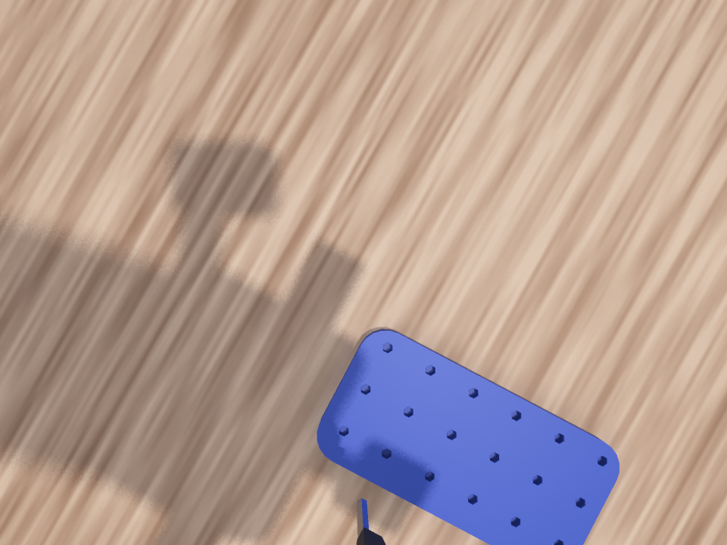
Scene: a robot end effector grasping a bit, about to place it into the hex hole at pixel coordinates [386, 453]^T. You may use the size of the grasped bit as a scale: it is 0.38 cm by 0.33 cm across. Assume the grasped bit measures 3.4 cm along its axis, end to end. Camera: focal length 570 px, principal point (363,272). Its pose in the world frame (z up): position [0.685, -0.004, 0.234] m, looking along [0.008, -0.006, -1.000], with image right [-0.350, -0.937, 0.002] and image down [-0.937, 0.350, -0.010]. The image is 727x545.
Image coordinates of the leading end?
(361,503)

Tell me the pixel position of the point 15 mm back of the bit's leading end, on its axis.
(362,526)

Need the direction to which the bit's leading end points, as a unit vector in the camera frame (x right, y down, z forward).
[-0.03, -0.06, 1.00]

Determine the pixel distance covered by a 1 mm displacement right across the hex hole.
2.5

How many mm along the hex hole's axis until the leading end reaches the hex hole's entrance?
43 mm

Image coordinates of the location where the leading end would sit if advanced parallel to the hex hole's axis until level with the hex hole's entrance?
(361,460)

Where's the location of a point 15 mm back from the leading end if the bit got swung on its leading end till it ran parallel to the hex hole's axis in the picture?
(361,523)

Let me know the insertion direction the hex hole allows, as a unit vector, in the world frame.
[0.00, 0.00, -1.00]

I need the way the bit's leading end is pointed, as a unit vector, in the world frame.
[0.07, 0.00, -1.00]

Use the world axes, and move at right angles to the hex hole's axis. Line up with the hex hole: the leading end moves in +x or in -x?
-x

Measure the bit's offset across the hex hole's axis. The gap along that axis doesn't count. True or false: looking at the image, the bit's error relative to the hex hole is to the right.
False

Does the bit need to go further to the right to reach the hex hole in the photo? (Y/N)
Y

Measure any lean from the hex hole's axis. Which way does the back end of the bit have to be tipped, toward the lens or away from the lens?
Toward the lens

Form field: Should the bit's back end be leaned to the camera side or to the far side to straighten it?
The back end should be leaned 4° to the camera side.

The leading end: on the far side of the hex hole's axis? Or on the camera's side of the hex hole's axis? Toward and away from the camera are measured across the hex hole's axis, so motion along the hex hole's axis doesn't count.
far side

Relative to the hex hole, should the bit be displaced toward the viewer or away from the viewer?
Toward the viewer

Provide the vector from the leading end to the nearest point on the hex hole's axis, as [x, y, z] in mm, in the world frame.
[-1.1, -10.1, 0.0]

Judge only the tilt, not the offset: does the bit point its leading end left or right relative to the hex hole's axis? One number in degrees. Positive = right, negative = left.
-1
